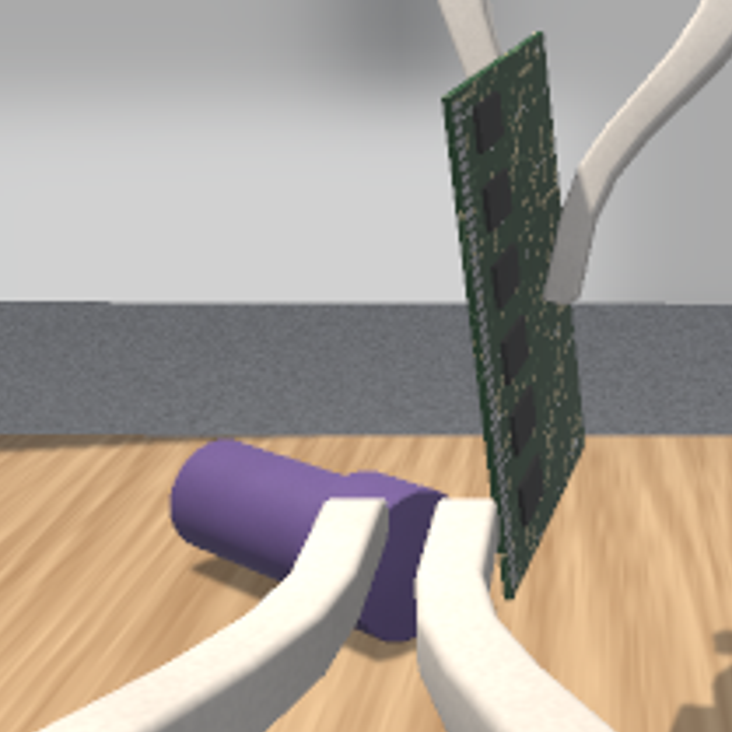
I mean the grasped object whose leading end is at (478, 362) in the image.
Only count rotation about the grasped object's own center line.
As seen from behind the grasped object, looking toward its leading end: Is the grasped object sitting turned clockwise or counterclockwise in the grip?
clockwise
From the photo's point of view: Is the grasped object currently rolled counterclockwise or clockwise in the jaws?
counterclockwise
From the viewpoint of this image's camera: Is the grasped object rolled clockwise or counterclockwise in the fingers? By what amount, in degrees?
counterclockwise, 13.5 deg
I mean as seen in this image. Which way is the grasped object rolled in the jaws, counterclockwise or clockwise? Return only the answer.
counterclockwise
